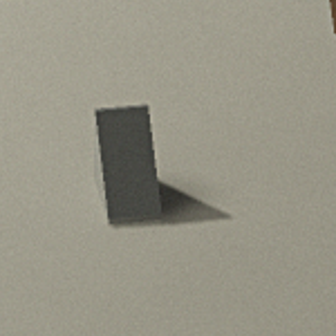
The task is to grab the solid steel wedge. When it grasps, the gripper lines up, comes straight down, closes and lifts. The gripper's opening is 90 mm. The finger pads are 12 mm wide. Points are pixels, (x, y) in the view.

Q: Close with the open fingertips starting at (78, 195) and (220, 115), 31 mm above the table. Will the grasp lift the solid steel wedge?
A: No.
